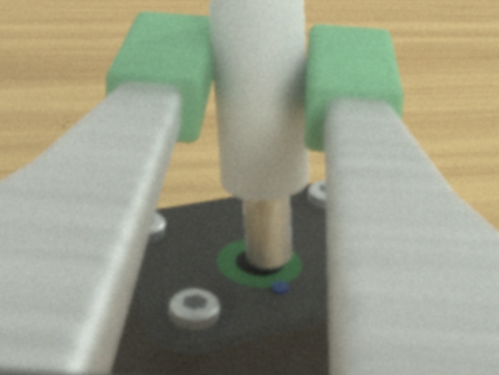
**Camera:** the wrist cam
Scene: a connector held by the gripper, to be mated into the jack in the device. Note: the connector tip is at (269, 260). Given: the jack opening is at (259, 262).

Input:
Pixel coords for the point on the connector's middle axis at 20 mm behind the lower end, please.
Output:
(261, 106)
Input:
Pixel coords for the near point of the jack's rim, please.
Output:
(257, 276)
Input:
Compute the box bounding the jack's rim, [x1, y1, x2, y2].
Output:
[234, 248, 283, 276]
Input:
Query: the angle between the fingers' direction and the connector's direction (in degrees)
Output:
91
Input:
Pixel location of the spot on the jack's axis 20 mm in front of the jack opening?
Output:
(274, 115)
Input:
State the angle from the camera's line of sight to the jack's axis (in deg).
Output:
57
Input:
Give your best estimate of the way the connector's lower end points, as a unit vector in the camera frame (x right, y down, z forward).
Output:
[0.03, 0.96, 0.29]
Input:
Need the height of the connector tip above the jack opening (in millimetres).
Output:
2.8
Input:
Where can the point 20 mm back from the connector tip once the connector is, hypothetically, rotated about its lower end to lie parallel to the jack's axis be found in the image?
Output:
(285, 107)
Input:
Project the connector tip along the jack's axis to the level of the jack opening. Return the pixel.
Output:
(267, 280)
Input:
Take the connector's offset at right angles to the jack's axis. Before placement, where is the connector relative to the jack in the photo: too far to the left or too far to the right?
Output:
It's too far to the right.
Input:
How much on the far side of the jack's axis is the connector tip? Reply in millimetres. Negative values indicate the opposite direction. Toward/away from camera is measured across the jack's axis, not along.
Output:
-3.6
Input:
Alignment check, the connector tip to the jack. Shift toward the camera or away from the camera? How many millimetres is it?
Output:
3.6 mm away
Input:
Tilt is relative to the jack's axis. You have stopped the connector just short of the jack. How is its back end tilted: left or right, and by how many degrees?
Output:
Left, 8°
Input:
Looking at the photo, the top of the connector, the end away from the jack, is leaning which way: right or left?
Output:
left
